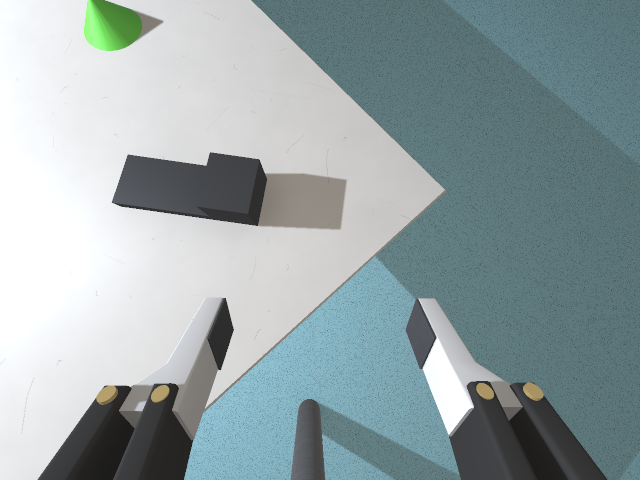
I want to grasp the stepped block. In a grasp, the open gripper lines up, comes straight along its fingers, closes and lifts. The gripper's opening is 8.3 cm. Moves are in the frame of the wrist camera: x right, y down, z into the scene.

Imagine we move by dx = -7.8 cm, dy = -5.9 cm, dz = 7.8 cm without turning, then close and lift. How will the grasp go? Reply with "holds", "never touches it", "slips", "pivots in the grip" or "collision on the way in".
never touches it

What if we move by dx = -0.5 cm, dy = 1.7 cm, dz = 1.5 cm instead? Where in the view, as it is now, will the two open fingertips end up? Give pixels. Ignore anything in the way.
(230, 338) and (390, 338)

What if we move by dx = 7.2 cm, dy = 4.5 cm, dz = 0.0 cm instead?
(387, 413) and (564, 412)

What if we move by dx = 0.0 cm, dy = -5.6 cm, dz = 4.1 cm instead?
(254, 204) and (386, 207)

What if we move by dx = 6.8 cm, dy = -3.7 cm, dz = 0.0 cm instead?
(380, 232) and (557, 235)
